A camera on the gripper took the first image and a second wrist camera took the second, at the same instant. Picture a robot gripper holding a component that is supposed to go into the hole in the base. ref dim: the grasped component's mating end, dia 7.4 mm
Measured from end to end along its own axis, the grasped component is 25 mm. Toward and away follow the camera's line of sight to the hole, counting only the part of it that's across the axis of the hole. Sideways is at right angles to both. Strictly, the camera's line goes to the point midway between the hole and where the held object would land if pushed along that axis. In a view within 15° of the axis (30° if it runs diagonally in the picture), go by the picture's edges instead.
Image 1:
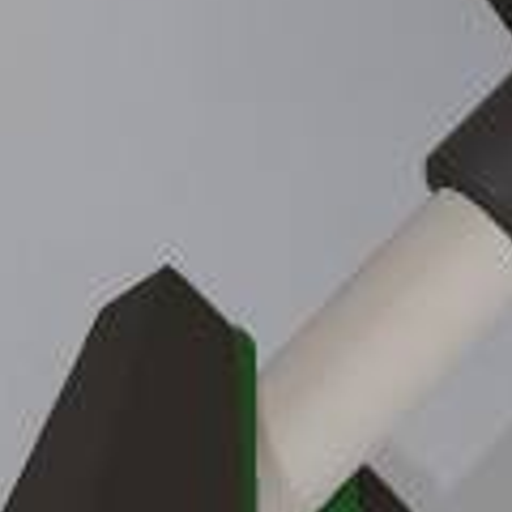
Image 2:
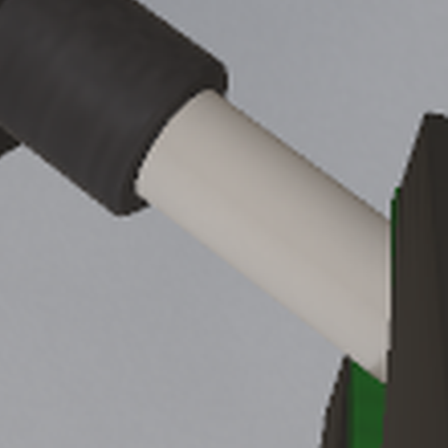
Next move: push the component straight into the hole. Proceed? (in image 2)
Yes. It's lined up and straight, so guide it straight in.
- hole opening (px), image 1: (487, 232)
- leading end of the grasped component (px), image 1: (486, 236)
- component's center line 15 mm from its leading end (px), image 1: (298, 428)
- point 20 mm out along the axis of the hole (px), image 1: (233, 493)
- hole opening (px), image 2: (175, 142)
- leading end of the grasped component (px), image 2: (177, 142)
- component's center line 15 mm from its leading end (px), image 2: (377, 293)
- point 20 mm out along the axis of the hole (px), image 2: (445, 346)
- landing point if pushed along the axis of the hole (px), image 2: (175, 141)
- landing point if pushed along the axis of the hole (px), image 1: (488, 234)
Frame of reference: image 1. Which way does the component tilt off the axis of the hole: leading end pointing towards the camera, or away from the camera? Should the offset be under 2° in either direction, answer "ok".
ok
